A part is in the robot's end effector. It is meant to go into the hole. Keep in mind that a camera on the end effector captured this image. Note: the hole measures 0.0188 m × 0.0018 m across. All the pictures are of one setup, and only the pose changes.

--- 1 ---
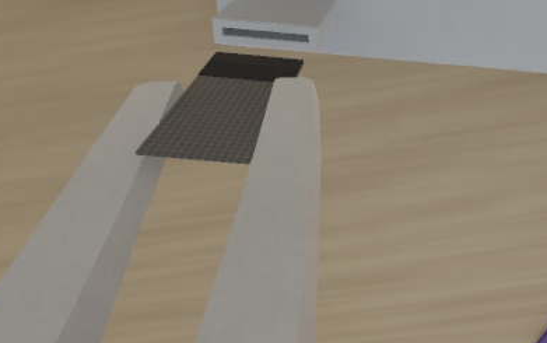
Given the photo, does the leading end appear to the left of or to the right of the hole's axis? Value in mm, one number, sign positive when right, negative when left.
+2
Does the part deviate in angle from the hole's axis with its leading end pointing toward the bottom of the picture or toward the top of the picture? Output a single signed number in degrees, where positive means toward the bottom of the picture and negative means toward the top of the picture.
-5
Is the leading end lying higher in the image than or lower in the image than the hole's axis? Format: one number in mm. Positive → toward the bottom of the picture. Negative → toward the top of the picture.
+1

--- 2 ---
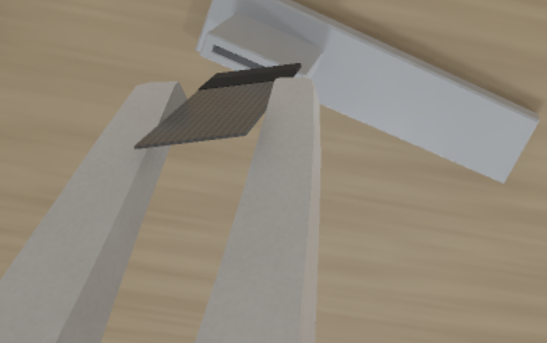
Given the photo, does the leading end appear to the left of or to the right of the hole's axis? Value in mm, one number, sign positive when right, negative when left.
+5
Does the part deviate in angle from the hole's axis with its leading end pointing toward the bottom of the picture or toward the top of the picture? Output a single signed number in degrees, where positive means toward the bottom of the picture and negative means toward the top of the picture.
0
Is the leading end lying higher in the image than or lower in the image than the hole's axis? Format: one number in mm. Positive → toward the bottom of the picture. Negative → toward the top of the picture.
-2

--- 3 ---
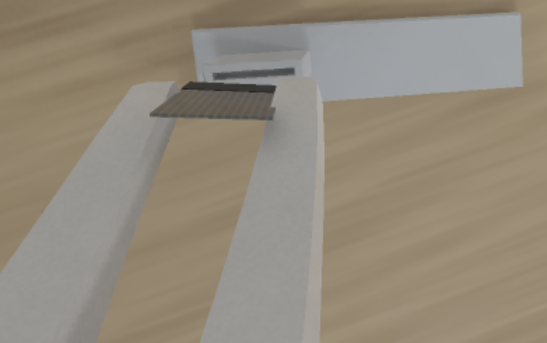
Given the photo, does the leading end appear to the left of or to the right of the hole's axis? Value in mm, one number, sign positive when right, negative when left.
0
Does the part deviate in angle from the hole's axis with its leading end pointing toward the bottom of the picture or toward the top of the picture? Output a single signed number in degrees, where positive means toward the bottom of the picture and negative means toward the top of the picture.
+1
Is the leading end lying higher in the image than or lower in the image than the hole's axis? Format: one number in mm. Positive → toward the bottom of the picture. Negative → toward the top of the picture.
0

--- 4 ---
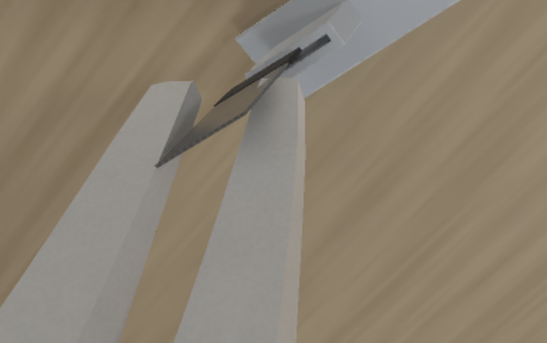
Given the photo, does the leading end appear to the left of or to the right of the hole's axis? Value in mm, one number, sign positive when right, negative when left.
-5
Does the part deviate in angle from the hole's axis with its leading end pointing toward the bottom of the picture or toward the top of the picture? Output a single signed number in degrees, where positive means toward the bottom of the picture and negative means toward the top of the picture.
+1
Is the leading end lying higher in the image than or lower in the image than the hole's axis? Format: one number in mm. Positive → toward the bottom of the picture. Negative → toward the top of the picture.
+1

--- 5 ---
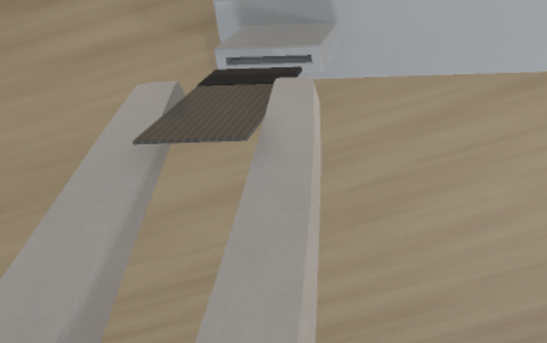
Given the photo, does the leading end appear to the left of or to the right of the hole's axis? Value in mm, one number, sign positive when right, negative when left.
0
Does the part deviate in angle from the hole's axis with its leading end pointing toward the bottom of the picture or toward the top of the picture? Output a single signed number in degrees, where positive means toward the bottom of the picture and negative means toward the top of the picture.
0
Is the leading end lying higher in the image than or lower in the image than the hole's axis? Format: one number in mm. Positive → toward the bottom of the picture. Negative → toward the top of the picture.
0

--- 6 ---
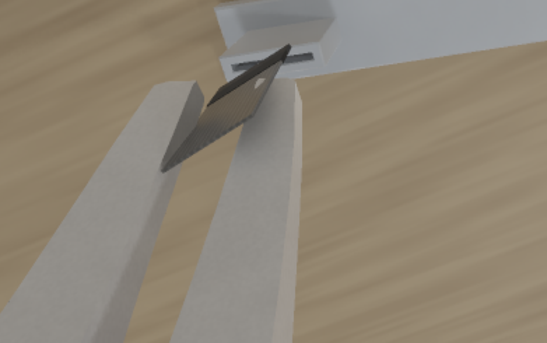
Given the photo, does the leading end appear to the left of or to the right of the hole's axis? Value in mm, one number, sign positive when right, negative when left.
0
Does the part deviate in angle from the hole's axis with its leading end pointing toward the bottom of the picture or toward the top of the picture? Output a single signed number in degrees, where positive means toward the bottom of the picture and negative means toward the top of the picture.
0
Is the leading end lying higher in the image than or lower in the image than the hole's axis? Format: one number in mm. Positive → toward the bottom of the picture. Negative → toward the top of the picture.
-2

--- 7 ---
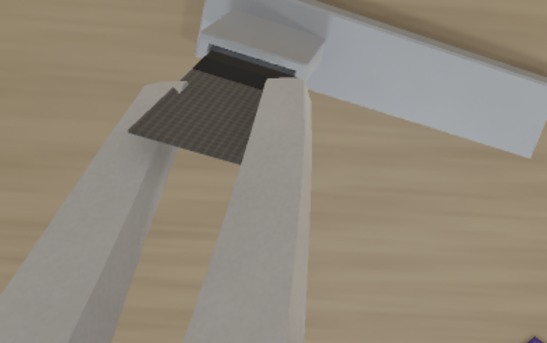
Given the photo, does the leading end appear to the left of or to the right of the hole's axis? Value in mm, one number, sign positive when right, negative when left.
+2
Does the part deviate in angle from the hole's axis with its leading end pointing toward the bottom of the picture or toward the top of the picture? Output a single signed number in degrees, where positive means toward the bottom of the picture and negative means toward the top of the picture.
-3
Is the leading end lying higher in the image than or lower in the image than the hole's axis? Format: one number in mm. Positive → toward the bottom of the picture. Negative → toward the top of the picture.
0

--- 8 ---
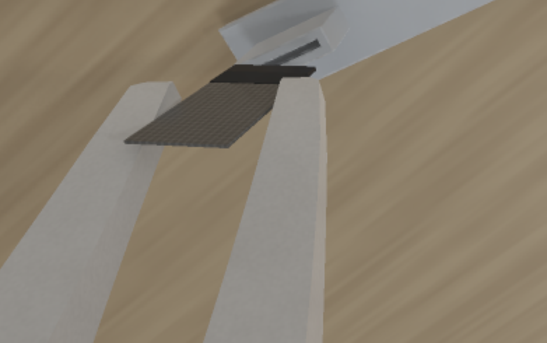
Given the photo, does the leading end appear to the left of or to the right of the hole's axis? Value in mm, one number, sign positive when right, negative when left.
0
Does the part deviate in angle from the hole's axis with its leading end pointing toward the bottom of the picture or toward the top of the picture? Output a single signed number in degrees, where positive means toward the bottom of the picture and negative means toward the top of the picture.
-2
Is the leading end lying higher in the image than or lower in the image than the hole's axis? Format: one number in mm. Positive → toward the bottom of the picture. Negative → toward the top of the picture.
0
